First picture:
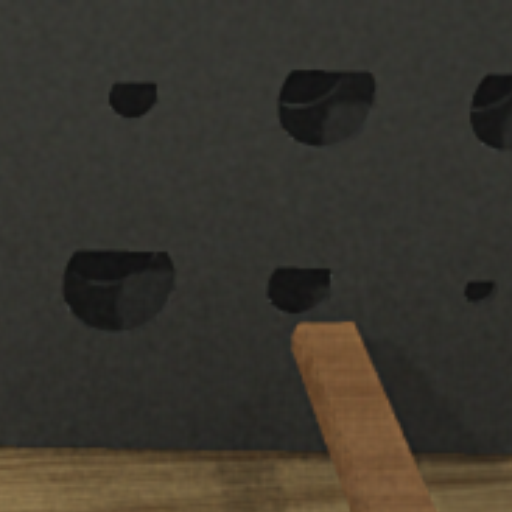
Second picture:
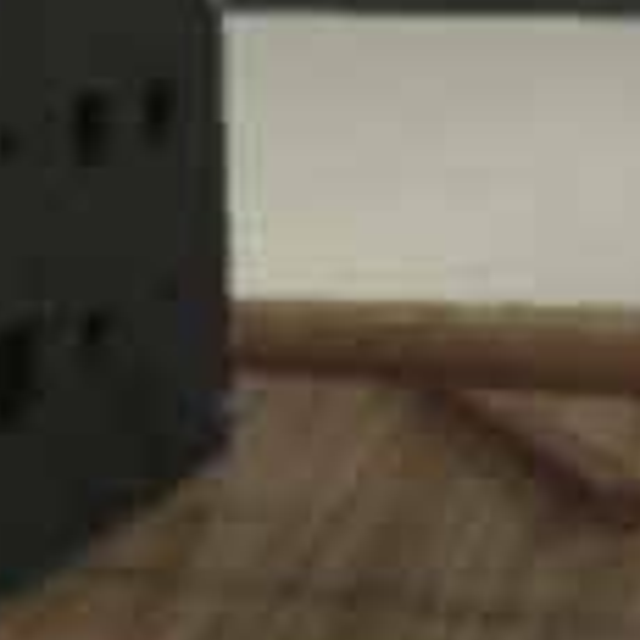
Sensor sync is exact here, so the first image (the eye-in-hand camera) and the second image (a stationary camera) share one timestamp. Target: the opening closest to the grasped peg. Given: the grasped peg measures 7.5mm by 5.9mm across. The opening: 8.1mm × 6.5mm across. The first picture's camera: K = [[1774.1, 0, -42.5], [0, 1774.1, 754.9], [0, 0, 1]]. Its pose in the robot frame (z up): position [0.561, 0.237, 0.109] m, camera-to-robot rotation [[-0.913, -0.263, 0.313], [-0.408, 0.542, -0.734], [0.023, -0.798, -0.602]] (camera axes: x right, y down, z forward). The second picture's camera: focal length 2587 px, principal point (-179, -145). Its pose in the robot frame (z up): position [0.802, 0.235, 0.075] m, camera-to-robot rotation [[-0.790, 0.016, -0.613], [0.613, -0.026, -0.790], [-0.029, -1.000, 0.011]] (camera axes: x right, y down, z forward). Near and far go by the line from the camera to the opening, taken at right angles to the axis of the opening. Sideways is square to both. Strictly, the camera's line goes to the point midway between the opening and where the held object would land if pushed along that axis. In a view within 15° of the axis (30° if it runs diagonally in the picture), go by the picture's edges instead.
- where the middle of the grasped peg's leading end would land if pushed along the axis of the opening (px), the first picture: (301, 285)
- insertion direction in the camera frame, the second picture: [-0.89, 0.03, 0.46]
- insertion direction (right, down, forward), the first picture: [-0.01, -0.60, 0.80]
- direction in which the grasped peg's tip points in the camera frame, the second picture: [-0.88, 0.03, 0.47]
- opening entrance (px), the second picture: (97, 330)
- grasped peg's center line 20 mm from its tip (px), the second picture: (423, 347)
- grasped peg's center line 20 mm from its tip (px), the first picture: (355, 417)
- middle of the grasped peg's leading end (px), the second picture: (236, 336)
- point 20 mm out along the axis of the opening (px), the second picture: (275, 340)
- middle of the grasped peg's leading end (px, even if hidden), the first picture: (323, 338)
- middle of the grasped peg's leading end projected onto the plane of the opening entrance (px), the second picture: (97, 328)
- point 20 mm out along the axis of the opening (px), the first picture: (329, 356)
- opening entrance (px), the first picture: (300, 287)

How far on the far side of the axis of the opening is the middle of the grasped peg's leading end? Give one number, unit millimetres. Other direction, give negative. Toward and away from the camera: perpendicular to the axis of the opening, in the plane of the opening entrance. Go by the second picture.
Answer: 0.0

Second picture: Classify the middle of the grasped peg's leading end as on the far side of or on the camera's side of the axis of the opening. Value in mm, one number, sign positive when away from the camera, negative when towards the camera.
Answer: 0.0
